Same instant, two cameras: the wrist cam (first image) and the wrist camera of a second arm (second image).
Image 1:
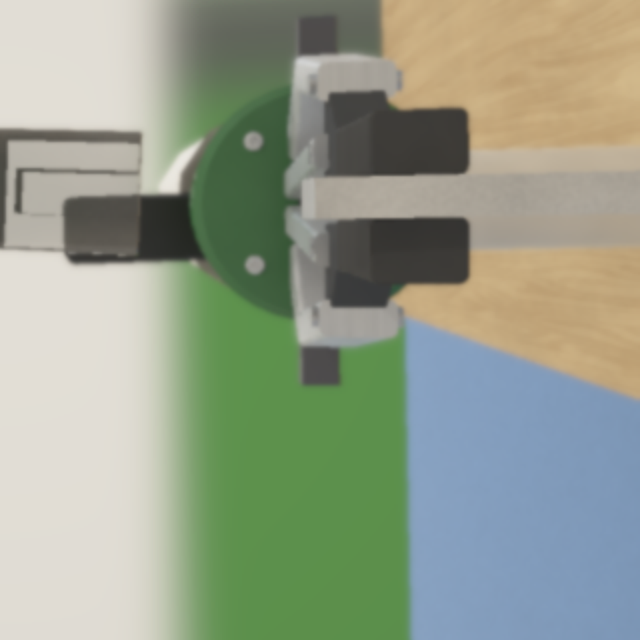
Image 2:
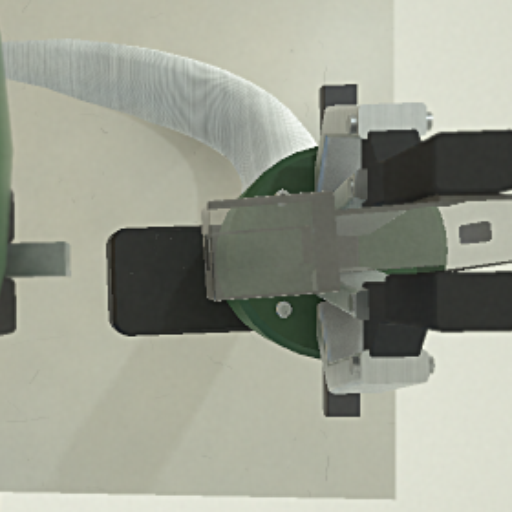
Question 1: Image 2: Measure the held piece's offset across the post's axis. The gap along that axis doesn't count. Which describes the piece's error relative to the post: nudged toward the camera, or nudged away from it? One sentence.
It's nudged away from the camera.

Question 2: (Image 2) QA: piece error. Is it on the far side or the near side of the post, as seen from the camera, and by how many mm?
Far side, 5.0 mm

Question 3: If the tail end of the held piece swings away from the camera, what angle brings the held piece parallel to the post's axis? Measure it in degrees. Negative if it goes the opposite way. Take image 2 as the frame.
0.0

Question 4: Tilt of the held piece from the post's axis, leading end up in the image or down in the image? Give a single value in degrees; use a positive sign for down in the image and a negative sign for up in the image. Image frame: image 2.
3.0

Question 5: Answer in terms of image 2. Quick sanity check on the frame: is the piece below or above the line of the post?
Above

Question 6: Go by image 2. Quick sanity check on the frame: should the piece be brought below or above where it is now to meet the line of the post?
Below
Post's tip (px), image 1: [308, 198]
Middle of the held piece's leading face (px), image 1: [139, 195]
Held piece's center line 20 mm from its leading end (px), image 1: [10, 191]
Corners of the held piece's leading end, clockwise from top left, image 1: [142, 130], [138, 255], [135, 251], [140, 143]
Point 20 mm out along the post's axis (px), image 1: [178, 201]
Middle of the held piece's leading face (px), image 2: [207, 252]
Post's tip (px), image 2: [68, 259]
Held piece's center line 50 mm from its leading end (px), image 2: [479, 231]
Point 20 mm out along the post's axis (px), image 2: [175, 257]
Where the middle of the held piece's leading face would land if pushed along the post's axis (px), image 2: [70, 256]
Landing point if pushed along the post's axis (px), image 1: [314, 191]
